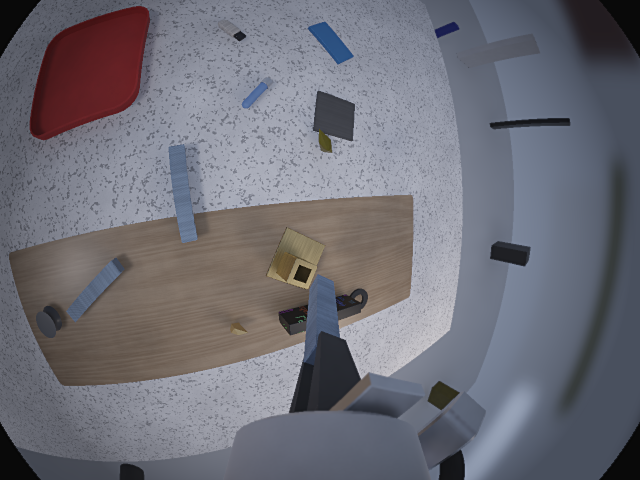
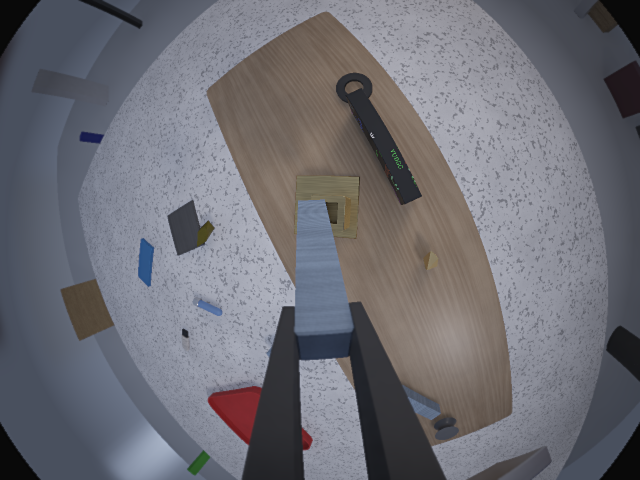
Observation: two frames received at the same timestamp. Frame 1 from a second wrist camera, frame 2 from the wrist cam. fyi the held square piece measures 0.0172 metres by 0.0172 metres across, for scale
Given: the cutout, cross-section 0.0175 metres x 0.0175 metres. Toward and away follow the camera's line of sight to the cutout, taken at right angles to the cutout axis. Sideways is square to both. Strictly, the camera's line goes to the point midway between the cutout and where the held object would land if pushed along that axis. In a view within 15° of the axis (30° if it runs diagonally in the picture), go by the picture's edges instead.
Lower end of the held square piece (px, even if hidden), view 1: (321, 284)
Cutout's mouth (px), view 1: (302, 274)
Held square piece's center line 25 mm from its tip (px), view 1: (321, 297)
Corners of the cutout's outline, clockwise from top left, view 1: (299, 264), (311, 269), (305, 283), (293, 279)
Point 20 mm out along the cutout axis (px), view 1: (310, 279)
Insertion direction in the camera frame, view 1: [-0.49, -0.15, 0.86]
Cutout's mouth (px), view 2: (327, 212)
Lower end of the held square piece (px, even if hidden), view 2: (311, 211)
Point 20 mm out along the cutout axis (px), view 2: (321, 213)
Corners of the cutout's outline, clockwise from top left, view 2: (317, 201), (338, 202), (336, 224), (316, 222)
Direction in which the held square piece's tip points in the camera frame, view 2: [-0.07, -0.53, 0.85]
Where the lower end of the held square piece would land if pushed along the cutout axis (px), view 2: (325, 211)
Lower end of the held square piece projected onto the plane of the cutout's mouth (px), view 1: (304, 273)

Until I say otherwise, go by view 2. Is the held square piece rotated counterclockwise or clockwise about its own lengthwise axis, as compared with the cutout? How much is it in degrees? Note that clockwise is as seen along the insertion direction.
Counterclockwise, 1°

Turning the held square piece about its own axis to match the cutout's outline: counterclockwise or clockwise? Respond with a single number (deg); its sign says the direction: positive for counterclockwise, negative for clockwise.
-1

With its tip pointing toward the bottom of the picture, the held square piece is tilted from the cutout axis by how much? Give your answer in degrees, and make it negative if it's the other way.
-24

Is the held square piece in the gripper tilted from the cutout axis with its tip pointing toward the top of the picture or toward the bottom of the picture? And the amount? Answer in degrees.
Up, 24°

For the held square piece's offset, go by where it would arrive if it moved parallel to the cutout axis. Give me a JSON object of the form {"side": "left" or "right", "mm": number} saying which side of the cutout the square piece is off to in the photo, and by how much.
{"side": "left", "mm": 1.4}

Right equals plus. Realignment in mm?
1.4 mm

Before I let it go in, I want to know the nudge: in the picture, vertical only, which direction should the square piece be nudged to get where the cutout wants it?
Down

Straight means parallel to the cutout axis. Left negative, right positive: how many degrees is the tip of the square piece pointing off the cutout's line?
-17°

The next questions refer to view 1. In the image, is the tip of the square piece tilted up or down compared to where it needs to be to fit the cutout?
up
